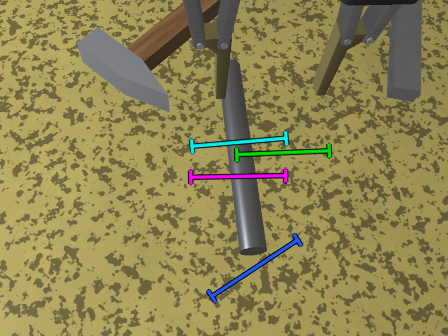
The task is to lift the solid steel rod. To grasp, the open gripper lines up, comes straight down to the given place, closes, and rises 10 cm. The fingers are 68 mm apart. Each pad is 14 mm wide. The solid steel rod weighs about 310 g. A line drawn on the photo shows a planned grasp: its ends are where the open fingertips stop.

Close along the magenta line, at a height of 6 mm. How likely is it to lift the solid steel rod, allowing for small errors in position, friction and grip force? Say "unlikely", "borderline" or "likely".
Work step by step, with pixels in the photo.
Open fingertips: (190, 177) and (285, 175)
Way in: clear.
The fingers overlap it by 12 mm from their tips.
Width at the pads: 17 mm
Once gripped, the pads press on it head-on.
Weight: about 310 g
Center of mass: (239, 149), 21 mm horizontally from the middle of where it's gripped
The pads can hold that.
Answer: likely
